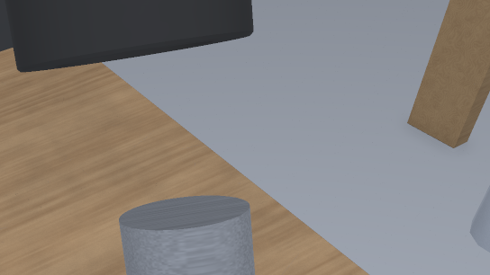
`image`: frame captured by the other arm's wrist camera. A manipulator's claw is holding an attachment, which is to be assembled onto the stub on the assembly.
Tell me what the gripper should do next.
Move the attachment 3.3 mm right and 3.5 mm farther from the camera. Then guide it straight on.
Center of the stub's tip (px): [182, 211]
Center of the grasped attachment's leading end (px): [132, 54]
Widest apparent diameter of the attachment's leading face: 238 px
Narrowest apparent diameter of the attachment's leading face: 7 px
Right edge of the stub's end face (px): [248, 203]
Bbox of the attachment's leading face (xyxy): [17, 34, 253, 72]
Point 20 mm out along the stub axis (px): [162, 27]
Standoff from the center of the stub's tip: 17.7 mm
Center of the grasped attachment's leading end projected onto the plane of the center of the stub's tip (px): [153, 222]
